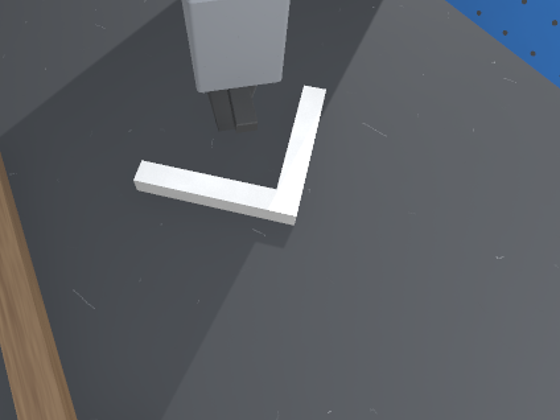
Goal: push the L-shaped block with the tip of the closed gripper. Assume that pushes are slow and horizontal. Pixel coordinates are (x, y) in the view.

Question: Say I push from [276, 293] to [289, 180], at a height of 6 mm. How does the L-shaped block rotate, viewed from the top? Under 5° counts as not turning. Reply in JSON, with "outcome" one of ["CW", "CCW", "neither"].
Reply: {"outcome": "CCW"}
